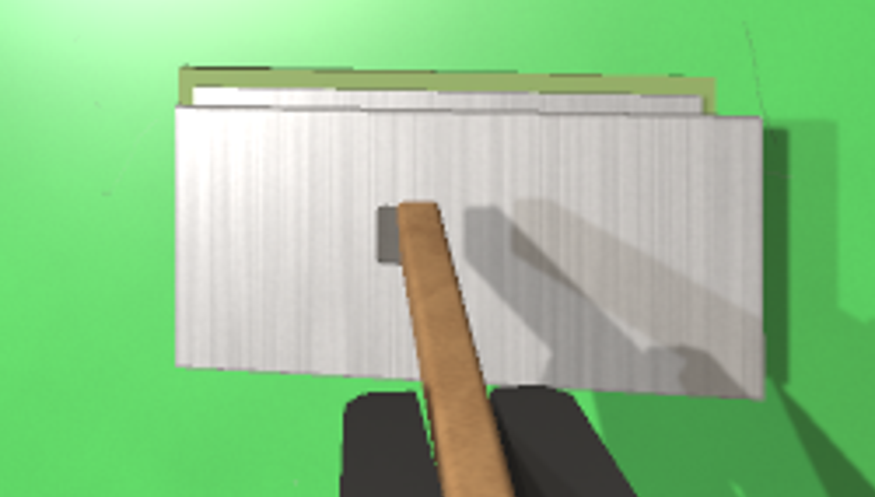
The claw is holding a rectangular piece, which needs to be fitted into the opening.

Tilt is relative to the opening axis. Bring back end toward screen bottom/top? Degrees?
Toward screen top, 10°
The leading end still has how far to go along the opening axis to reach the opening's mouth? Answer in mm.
Unclear when looking along the axis: about 17 to 38 mm. A look from the side would help.
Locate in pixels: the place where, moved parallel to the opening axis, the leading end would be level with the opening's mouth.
(404, 192)
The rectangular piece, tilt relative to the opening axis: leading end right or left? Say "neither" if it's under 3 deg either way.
neither
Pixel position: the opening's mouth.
(395, 235)
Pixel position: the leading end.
(419, 232)
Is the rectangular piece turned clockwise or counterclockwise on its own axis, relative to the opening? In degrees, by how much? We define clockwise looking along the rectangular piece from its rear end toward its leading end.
counterclockwise, 4 deg
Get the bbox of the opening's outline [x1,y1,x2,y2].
[375, 205, 414, 265]
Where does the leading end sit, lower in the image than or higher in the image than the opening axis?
higher
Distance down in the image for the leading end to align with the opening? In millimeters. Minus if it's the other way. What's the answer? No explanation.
5.6
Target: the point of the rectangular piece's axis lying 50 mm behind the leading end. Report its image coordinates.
(467, 458)
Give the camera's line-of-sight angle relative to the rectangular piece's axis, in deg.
20 deg
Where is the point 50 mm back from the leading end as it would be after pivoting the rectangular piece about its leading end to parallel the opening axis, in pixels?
(461, 345)
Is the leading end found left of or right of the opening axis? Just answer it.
right
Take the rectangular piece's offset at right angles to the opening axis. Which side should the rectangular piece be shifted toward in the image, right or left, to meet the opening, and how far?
Left, 1.2 mm
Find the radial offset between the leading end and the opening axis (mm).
5.7 mm
